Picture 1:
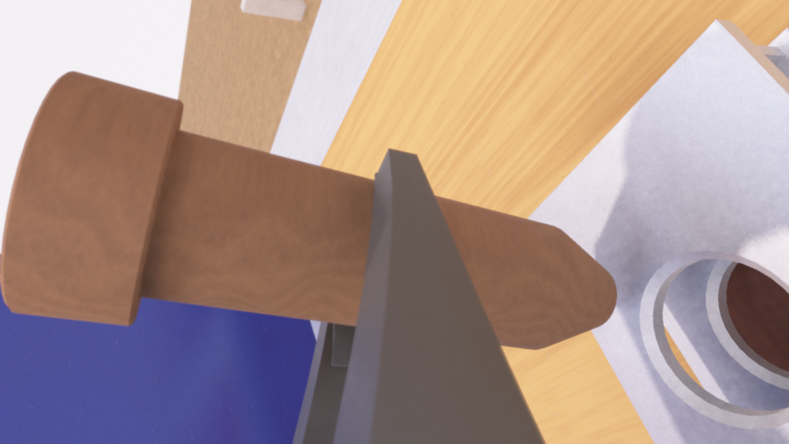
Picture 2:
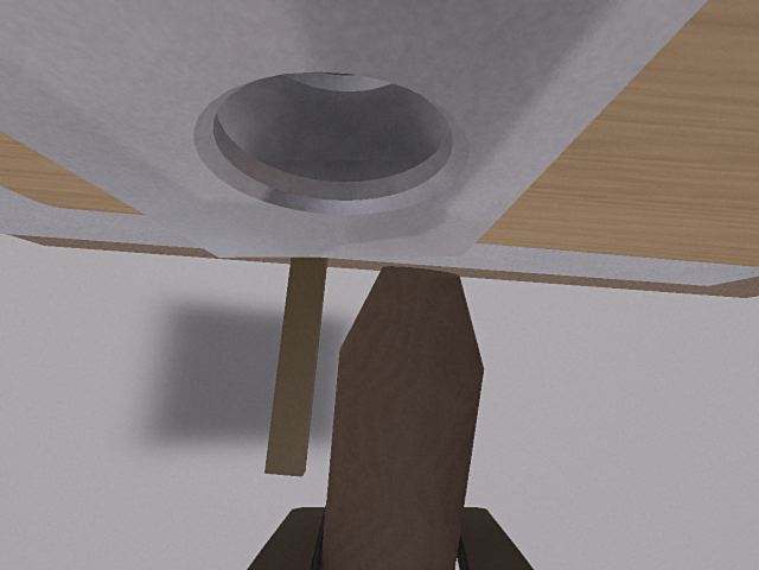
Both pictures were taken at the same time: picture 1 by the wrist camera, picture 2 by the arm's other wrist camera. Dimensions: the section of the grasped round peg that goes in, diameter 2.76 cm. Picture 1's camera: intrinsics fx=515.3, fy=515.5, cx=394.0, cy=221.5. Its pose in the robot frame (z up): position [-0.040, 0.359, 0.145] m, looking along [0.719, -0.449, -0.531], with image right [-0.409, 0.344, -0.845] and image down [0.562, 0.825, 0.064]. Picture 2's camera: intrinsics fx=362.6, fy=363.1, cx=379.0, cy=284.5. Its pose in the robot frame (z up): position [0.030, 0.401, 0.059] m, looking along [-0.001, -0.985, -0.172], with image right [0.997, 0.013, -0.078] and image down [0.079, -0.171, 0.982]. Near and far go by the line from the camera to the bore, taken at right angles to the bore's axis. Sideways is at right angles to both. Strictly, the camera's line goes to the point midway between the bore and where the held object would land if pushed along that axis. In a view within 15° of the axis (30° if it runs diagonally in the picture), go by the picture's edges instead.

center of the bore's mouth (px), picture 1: (718,338)
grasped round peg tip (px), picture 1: (592,296)
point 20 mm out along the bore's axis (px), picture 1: (656,361)
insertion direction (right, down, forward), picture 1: [0.88, -0.11, 0.47]
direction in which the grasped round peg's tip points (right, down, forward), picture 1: [0.90, 0.20, 0.38]
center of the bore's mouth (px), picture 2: (337,168)
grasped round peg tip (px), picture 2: (420,271)
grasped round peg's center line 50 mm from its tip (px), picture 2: (392,511)
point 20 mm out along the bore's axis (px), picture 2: (335,309)
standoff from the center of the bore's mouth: 11.0 mm
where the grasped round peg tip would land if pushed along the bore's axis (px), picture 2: (419,215)
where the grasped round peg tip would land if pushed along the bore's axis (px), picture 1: (623,288)
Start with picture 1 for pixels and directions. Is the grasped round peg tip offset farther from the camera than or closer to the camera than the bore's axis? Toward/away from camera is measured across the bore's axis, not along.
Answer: farther
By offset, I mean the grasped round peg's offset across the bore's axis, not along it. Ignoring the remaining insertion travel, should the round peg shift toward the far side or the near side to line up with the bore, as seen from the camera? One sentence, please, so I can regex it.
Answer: It should shift toward the near side.
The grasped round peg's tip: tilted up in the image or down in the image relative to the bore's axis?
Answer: down
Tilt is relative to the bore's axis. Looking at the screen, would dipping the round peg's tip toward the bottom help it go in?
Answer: No
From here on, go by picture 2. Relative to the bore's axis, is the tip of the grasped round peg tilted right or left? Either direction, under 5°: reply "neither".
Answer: right
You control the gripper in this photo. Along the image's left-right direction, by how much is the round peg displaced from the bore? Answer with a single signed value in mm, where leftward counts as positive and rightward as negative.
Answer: -13.3 mm
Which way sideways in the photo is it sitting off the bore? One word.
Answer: right
